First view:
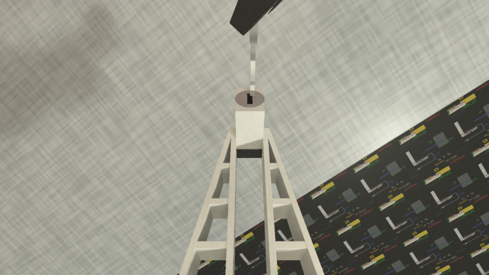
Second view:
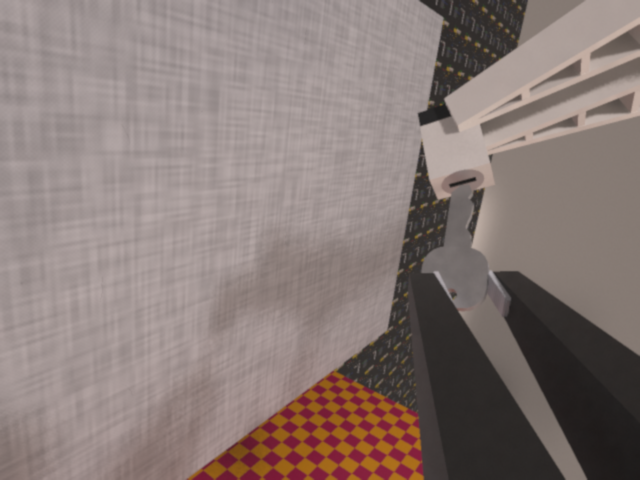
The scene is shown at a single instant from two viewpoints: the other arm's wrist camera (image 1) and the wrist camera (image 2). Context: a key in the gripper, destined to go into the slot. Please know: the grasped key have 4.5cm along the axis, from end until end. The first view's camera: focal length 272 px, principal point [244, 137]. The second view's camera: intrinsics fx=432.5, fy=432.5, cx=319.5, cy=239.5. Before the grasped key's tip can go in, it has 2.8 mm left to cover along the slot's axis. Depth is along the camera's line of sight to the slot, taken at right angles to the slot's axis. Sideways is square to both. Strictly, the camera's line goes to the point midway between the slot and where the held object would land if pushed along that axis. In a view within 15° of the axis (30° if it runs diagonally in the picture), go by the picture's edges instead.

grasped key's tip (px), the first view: [252, 94]
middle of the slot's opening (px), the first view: [249, 98]
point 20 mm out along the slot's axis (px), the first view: [250, 61]
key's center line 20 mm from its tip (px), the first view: [252, 52]
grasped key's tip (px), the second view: [465, 186]
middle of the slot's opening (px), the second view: [462, 182]
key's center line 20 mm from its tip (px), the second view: [459, 237]
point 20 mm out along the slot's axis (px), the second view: [473, 230]
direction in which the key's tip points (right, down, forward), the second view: [0.24, -0.90, 0.37]
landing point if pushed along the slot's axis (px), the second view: [464, 179]
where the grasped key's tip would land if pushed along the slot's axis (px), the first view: [252, 99]

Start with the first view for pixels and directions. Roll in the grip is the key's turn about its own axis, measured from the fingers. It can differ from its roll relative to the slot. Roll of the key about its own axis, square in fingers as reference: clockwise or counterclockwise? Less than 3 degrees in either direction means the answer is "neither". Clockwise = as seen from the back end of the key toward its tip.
counterclockwise

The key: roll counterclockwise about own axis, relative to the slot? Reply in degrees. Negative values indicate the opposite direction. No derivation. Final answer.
-0.6

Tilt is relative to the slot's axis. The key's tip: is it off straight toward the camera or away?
Toward, by 16.4°.

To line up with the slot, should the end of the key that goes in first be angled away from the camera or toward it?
away

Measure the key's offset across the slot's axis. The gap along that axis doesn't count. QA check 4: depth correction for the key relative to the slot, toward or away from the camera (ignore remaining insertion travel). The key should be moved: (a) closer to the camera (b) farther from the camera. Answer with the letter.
b
